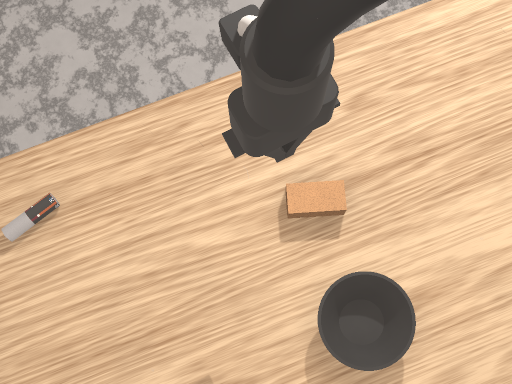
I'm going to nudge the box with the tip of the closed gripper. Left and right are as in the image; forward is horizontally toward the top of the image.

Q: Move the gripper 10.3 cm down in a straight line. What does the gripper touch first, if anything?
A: Nothing
